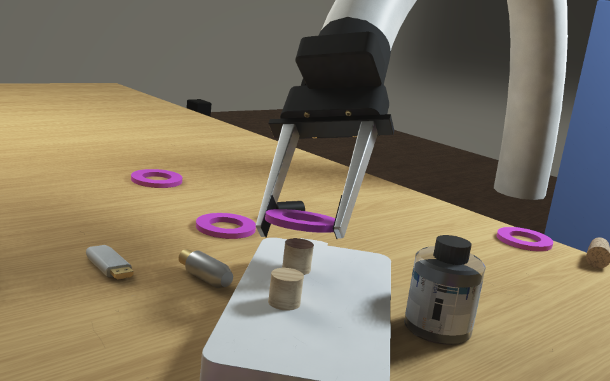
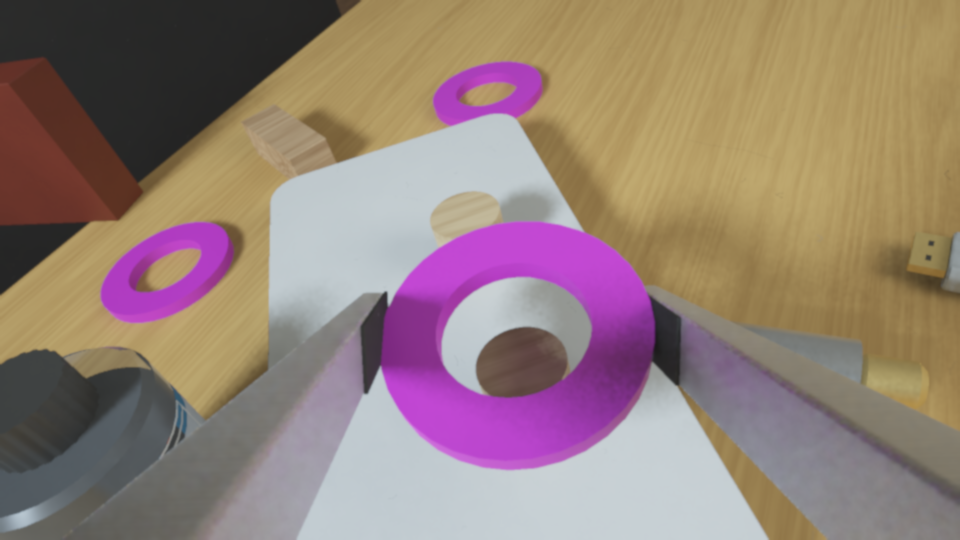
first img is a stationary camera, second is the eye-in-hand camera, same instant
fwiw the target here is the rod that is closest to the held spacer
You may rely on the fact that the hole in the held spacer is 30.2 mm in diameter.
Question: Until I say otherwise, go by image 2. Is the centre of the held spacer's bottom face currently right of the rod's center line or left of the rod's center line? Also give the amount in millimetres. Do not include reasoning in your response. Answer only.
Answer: 0.3 mm right
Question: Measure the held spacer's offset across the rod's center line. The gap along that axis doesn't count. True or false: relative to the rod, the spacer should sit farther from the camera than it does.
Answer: True
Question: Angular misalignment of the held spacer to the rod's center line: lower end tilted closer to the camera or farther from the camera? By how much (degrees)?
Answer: 9° farther
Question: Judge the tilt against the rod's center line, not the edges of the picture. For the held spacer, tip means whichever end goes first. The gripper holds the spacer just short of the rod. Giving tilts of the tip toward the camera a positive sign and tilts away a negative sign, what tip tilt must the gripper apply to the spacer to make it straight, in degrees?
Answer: +9°
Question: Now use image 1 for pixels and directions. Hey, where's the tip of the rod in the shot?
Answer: (299, 243)
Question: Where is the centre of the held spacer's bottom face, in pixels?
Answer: (302, 224)
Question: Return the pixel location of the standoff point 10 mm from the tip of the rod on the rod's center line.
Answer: (301, 230)
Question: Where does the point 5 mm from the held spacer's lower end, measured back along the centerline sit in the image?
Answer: (303, 217)
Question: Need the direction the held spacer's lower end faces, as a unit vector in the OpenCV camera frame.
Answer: [-0.14, 0.98, 0.13]
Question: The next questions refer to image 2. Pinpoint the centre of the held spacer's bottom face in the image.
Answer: (515, 338)
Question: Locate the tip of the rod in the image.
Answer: (520, 362)
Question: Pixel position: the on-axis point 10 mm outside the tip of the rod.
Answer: (512, 333)
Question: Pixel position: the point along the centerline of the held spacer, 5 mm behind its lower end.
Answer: (512, 325)
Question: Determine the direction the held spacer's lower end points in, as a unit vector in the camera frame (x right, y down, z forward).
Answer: [0.18, 0.59, 0.79]
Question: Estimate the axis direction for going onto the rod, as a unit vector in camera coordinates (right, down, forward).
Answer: [0.21, 0.70, 0.68]
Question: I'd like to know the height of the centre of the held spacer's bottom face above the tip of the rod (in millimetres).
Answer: 13.1
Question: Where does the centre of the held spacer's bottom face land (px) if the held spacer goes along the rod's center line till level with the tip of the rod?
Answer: (526, 377)
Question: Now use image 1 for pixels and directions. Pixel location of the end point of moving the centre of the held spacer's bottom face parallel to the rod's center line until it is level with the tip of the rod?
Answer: (300, 241)
